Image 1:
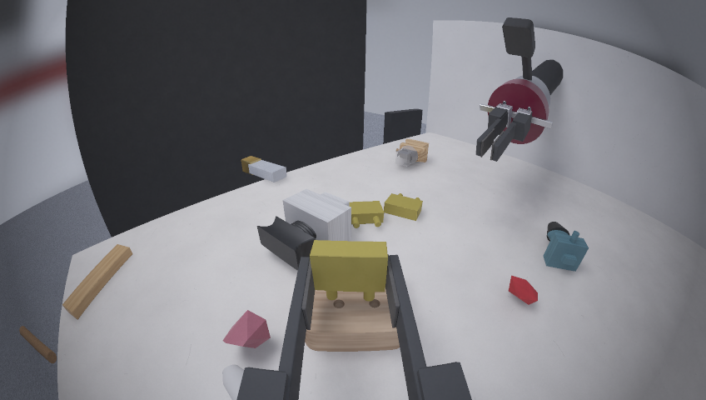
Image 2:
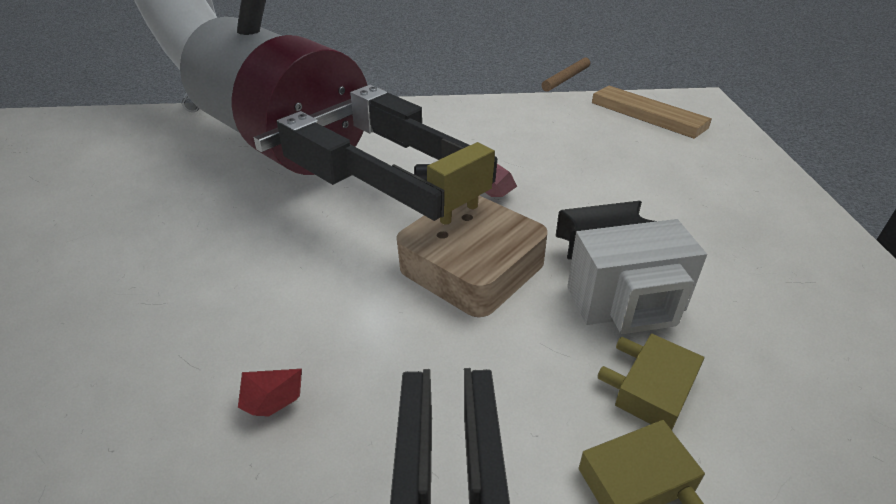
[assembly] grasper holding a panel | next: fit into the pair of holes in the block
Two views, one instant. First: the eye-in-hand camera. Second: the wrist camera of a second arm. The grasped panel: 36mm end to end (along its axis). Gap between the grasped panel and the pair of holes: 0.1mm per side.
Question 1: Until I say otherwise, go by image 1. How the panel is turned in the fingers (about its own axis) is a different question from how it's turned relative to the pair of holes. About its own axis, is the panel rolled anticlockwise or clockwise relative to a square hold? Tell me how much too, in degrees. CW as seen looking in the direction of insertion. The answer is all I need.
Clockwise, 4°
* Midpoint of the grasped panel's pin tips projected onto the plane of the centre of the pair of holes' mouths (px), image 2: (459, 222)

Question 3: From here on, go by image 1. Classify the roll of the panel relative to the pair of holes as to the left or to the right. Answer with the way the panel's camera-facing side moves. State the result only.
Left

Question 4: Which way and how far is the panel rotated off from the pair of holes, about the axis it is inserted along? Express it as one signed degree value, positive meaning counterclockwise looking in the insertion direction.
-4°
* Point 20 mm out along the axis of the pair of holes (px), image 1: (357, 281)
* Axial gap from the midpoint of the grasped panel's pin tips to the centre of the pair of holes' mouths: 6.1 mm

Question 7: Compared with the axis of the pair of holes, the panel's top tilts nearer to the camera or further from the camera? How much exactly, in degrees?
Further, 3°
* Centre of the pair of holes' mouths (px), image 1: (356, 303)
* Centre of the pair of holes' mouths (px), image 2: (455, 226)

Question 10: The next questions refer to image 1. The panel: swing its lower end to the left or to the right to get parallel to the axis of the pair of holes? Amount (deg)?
Left, 2°

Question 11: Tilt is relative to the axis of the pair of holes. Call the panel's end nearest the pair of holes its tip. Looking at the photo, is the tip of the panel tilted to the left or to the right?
To the right.
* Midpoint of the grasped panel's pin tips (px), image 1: (350, 297)
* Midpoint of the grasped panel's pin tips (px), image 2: (459, 214)
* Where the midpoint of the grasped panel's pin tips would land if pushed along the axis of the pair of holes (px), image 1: (350, 304)
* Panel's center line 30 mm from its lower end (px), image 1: (349, 257)
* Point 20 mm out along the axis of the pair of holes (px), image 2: (454, 196)

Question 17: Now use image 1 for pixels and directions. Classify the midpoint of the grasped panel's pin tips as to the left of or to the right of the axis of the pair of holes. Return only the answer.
Left

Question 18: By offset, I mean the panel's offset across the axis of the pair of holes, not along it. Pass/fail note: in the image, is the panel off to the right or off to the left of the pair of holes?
Off to the left

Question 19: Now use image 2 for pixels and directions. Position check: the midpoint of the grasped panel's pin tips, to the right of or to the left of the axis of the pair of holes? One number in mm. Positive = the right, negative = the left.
2.5
